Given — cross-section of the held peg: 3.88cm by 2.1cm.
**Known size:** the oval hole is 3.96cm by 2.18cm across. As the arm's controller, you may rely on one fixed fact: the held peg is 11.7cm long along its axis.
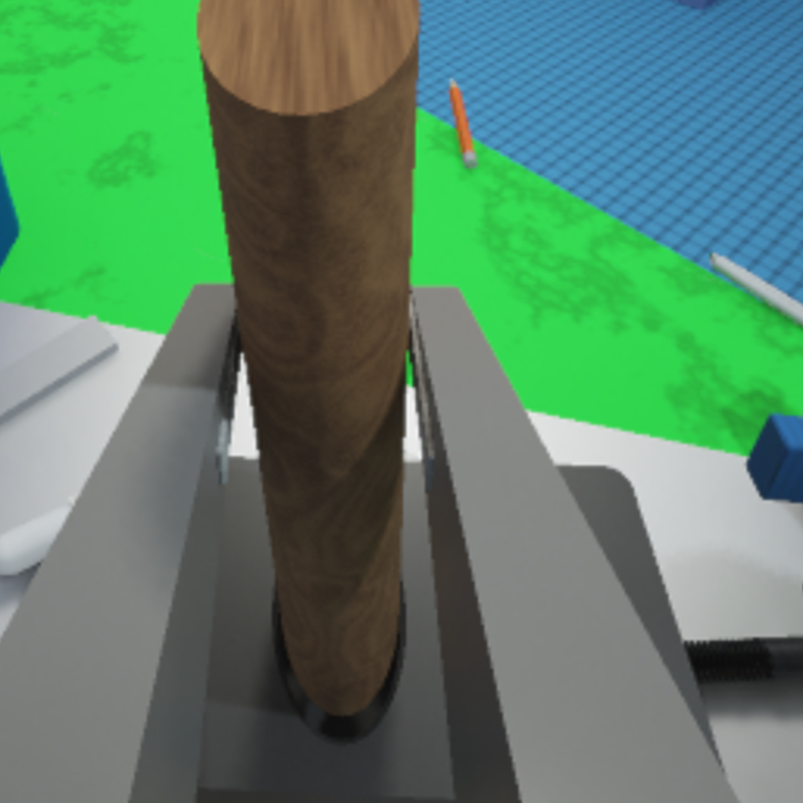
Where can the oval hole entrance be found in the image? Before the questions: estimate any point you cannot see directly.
(338, 604)
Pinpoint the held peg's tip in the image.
(339, 587)
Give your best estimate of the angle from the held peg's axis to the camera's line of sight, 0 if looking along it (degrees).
25
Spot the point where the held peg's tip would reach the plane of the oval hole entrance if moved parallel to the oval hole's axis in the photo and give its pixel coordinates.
(339, 596)
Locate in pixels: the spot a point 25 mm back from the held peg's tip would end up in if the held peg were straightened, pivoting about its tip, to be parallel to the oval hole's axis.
(341, 512)
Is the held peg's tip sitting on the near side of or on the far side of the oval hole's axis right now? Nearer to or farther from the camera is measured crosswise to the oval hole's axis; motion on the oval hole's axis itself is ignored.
Far side
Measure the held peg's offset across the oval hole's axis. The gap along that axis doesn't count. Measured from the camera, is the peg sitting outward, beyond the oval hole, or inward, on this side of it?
Outward
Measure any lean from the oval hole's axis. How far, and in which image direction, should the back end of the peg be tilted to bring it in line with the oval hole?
2° to the right
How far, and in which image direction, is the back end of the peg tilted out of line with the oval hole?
2° to the left
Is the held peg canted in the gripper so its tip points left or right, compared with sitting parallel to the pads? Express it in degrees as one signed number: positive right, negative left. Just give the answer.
2
